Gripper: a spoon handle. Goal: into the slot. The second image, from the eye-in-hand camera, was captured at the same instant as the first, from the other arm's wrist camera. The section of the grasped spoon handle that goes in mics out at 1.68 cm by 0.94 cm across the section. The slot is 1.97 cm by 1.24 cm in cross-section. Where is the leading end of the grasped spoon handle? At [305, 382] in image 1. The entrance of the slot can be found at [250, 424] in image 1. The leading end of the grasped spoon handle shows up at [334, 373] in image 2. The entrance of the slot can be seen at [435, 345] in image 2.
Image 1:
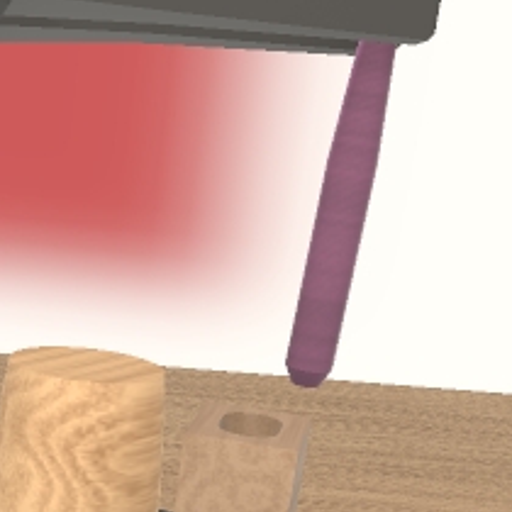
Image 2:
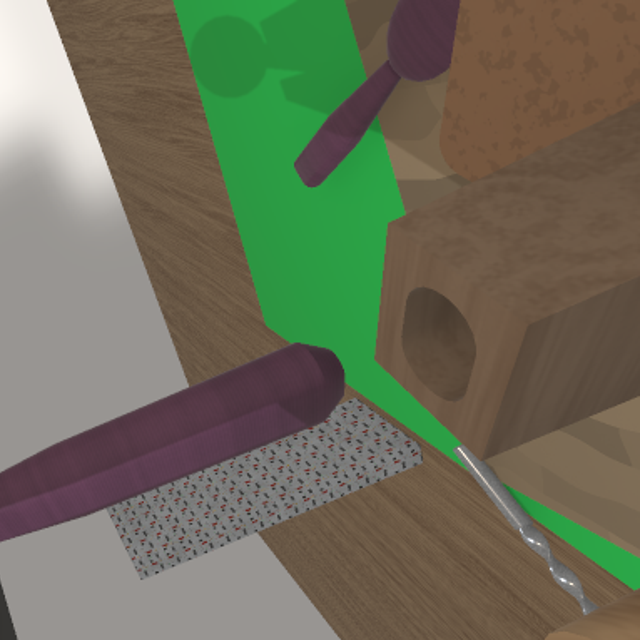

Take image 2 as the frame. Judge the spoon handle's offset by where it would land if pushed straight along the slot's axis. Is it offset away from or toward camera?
Away
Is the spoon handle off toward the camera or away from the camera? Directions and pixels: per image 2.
away from the camera
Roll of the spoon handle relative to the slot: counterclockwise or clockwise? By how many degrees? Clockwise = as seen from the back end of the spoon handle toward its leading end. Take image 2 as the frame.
0°
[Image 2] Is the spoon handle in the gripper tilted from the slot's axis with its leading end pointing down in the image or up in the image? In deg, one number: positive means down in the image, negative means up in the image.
2
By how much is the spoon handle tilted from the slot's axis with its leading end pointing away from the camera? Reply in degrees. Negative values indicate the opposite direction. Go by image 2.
-1
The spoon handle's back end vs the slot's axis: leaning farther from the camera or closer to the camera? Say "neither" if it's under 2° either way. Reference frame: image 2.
neither
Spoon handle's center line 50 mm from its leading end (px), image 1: [358, 136]
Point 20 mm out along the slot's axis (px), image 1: [265, 328]
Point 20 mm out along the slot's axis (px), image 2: [294, 409]
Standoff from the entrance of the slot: 8.3 mm
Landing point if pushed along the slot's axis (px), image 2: [385, 349]
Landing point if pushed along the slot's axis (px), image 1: [299, 420]
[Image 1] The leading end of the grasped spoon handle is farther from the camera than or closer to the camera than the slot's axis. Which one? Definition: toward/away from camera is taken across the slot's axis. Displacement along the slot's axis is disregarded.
Farther
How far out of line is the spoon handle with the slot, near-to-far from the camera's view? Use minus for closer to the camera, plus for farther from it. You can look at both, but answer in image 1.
+9.3 mm
